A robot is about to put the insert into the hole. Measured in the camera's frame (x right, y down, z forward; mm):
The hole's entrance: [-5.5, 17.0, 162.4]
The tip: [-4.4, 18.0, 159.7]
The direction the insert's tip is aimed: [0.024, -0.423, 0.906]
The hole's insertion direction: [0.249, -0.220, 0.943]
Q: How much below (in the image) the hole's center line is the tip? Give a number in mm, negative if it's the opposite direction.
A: 0

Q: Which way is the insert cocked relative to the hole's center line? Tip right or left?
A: Left

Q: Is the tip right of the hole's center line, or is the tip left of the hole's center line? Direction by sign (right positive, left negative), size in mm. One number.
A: 2

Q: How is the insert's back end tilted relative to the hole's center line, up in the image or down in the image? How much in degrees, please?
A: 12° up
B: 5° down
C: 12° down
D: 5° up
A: C
